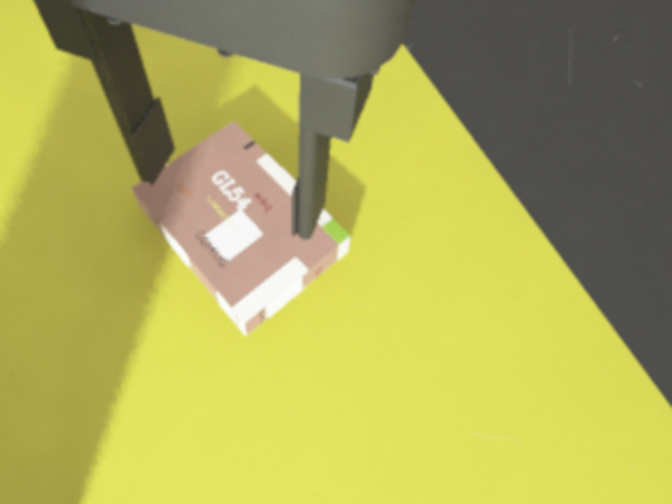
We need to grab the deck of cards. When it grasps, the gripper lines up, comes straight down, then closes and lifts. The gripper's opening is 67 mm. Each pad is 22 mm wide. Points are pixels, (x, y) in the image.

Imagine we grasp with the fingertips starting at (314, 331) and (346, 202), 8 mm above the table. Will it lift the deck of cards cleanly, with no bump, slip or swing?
No
